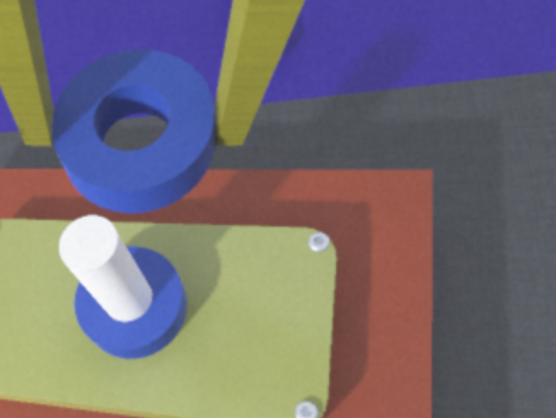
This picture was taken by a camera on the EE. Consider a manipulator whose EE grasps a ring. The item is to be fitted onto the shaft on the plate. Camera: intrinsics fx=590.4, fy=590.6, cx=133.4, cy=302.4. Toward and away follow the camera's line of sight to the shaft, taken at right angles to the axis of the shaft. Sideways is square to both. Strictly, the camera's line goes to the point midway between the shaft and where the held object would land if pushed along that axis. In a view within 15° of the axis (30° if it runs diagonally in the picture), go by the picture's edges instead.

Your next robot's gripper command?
Swing the ring's tail end 4° left and 6° to the far side, pivoting on its leading end. Move the ring 22 mm left and 4 mm to the near side. Then push it straight on.
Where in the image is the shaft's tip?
(87, 242)
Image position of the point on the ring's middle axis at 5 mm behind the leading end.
(134, 131)
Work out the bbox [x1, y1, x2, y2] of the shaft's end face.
[59, 216, 116, 270]
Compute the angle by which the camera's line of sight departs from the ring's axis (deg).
34
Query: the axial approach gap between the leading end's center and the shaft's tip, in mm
19
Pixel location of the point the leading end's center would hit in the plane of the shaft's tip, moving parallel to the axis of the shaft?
(156, 188)
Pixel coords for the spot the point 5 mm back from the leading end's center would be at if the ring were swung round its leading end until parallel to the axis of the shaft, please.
(132, 130)
